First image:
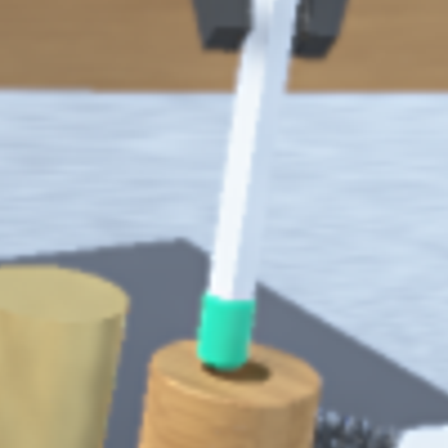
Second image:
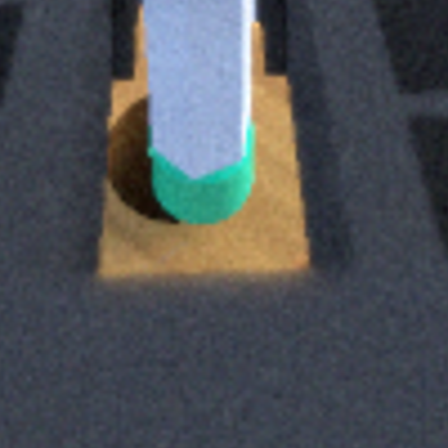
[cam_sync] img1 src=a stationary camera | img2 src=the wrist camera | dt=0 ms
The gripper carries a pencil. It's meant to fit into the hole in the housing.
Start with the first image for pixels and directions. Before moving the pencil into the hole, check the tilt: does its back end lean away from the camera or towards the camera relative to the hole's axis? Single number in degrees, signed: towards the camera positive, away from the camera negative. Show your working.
If it were straight, the pencil would be seen about 69° from end-on
It's seen about 69° from end-on
Its back end leans 69 - 69 = 0°
Final answer: 0
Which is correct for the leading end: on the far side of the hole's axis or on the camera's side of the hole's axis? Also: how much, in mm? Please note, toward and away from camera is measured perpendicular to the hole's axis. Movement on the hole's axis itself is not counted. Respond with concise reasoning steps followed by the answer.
The first image: leading end at [221, 362], hole at [236, 370]
The second image: leading end at [202, 180], hole at [174, 155]
Let g be the gap along the axis, d the offset away from the first image's camera, and s the offset to the right in the first image
s ≈ -2.3 mm
In the first image it looks 0.7 mm out along the axis: 0.93 g + 0.36 d = 0.7
In the second image it looks -1.9 mm out along the axis: 0.33 g - 0.92 d + 0.21 s = -1.9
Solving: g = 0.1 mm, d = 1.6 mm
Final answer: Far side, 1.6 mm
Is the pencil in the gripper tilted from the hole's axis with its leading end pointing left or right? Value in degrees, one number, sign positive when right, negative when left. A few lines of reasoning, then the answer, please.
Leading end at [221, 362]
30 mm back along its center line: [250, 159]
If it were straight, that would be at [250, 159]
The difference has a component of 0.0 px right
At about 7.31 px/mm, that's 0.0 / 7.31 = 0.0 mm
Its back end leans asin(0.0 / 30) = 0° that way
Final answer: 0
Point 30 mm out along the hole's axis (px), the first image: [266, 166]
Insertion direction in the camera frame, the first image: [-0.11, 0.91, 0.40]
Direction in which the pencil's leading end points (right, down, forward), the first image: [-0.11, 0.91, 0.40]
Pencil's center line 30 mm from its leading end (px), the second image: [199, 23]
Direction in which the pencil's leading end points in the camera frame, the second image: [-0.01, 0.51, 0.86]
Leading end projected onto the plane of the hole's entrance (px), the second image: [202, 181]
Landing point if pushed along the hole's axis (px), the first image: [220, 363]
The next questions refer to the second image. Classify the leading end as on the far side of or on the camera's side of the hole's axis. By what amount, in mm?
Camera's side, 2.0 mm
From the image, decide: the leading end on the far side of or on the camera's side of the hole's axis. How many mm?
Camera's side, 2.0 mm
